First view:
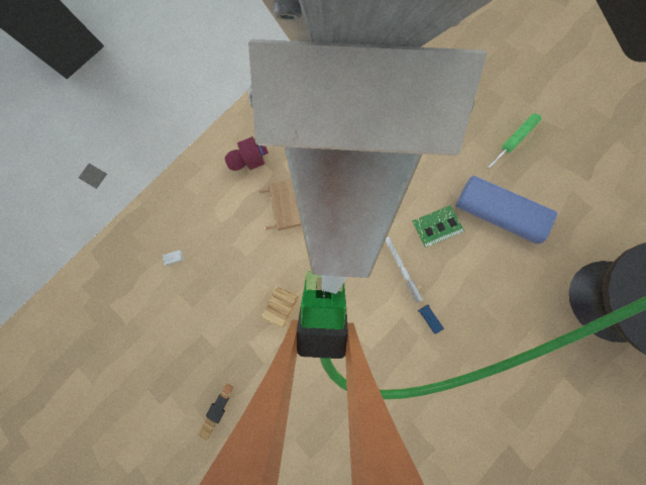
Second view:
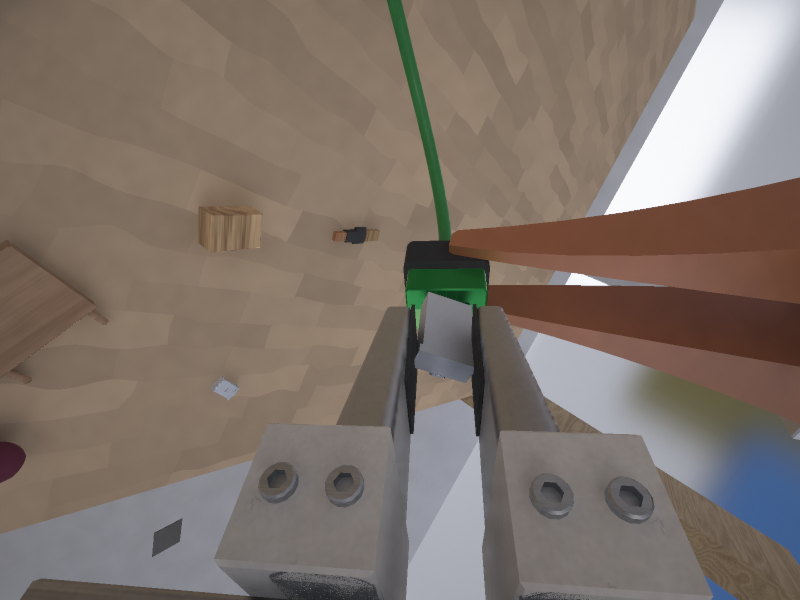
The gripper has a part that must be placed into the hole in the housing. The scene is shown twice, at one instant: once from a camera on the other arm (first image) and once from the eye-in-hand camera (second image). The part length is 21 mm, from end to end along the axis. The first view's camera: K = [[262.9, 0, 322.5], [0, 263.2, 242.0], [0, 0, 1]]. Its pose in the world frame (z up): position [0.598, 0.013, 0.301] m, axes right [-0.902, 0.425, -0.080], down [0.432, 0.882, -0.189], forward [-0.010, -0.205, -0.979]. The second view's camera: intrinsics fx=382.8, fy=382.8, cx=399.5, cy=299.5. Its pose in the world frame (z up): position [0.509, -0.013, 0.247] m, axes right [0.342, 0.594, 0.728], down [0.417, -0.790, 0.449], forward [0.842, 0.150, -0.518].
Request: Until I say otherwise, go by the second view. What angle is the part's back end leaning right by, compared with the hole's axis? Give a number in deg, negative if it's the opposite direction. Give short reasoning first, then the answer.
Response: Tip at (446, 305)
20 mm back along its center line: (443, 363)
If it were straight, that would be at (445, 363)
The difference has a component of 1.9 px left
At about 4.48 px/mm, that's 1.9 / 4.48 = 0.4 mm
Its back end leans asin(0.4 / 20) = 1° that way, so its tip points right
=> -1
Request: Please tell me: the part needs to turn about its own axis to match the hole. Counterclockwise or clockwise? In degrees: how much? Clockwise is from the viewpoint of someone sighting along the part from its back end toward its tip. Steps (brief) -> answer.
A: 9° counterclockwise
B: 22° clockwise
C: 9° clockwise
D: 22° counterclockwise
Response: Across its tip, its midline runs from (424, 298) to (467, 312)
Matched to the hole, that would run from (423, 304) to (469, 305)
So it's rolled about 22° clockwise
=> D
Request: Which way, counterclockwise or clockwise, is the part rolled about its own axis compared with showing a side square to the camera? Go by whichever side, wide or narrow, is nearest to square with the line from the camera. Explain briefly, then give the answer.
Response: Across its tip, its midline runs from (424, 298) to (467, 312)
Square to the camera, that would run from (423, 304) to (469, 306)
So it's rolled about 20° clockwise
=> Clockwise
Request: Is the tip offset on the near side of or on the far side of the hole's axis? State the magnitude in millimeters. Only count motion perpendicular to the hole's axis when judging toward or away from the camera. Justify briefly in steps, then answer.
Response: The second view: tip at (446, 305), hole at (445, 311)
The first view: tip at (335, 283), hole at (324, 287)
Let g be the gap along the axis, d the offset away from the second view's camera, and s the offset to the right in the second view
s ≈ 0.1 mm
In the second view it looks -1.5 mm out along the axis: 0.66 g + 0.75 d = -1.5
In the first view it looks 3.9 mm across the axis (right is positive): -1.0 d - 0.01 s = 3.9
Solving: g = 2.2 mm, d = -3.9 mm
=> 3.9 mm to the near side
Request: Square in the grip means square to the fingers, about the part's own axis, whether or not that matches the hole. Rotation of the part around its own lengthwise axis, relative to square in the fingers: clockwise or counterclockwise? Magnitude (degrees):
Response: 22° clockwise
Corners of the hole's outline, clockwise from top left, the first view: (317, 277), (332, 278), (332, 298), (315, 298)
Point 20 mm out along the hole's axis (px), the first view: (326, 238)
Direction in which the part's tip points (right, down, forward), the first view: [-0.03, 0.90, 0.43]
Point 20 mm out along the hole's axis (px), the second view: (445, 367)
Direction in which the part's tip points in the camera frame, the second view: [0.12, -0.64, 0.76]
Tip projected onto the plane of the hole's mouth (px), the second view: (446, 300)
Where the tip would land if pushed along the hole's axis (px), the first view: (334, 288)
